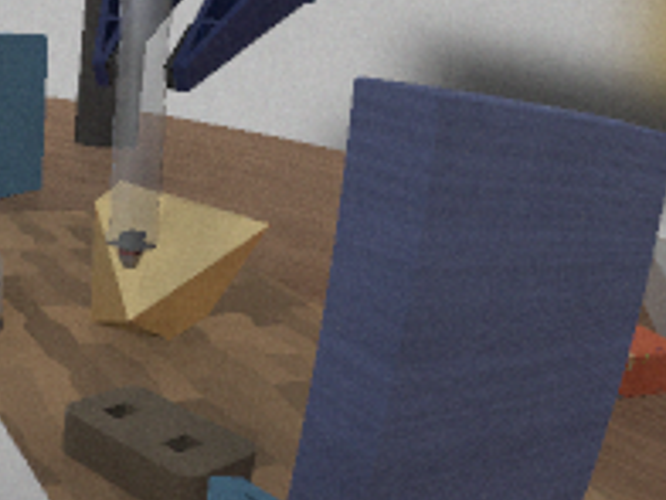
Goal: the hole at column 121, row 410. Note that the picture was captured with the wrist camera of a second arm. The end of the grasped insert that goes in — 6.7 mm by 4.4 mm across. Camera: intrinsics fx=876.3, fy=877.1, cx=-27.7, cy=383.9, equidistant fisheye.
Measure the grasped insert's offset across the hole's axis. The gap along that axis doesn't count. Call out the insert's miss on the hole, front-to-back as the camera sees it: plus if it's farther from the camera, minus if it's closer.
+31 mm
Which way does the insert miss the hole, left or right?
left
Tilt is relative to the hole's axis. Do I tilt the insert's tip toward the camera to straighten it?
No.
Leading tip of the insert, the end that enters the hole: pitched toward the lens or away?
Toward the lens
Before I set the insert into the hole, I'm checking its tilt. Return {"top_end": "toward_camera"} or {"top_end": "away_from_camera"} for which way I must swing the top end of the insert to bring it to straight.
{"top_end": "toward_camera"}
